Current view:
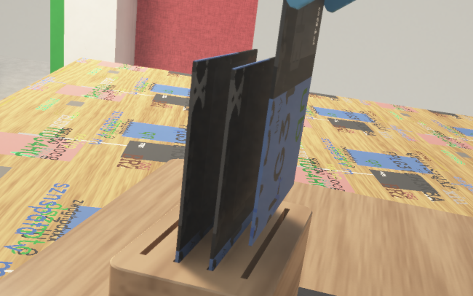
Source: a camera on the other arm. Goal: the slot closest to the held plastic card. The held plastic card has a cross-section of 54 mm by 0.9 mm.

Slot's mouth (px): (269, 238)
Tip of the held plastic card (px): (274, 210)
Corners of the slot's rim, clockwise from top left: (284, 208), (289, 209), (247, 278), (240, 276)
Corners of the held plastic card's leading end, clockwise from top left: (290, 185), (292, 186), (253, 244), (249, 243)
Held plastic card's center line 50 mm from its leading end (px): (301, 38)
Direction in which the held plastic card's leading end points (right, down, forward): [-0.17, 0.92, 0.36]
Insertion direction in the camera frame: [-0.17, 0.92, 0.36]
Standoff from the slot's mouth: 9.2 mm
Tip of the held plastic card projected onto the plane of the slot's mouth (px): (270, 238)

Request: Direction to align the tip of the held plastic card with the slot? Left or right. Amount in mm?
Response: Left, 0.3 mm

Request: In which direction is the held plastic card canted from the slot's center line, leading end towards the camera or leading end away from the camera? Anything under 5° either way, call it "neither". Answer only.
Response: neither

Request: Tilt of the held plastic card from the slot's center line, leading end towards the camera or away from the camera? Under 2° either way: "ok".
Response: ok
